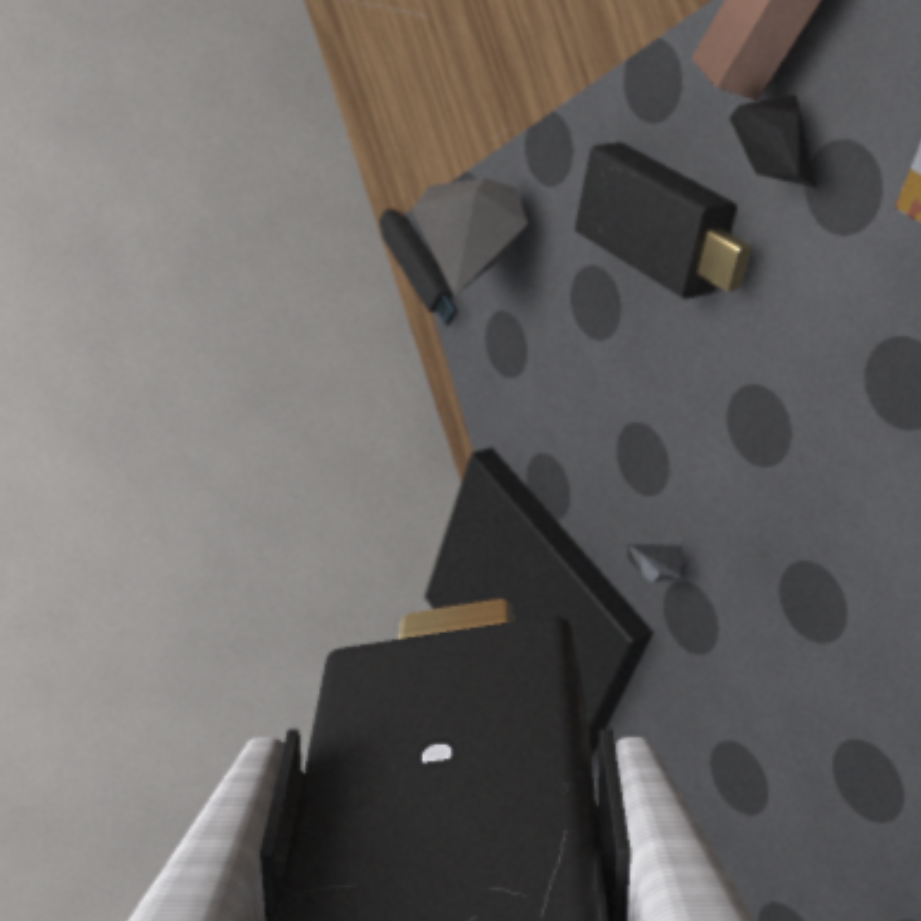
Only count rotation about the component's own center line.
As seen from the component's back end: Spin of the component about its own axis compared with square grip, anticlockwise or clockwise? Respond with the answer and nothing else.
Anticlockwise
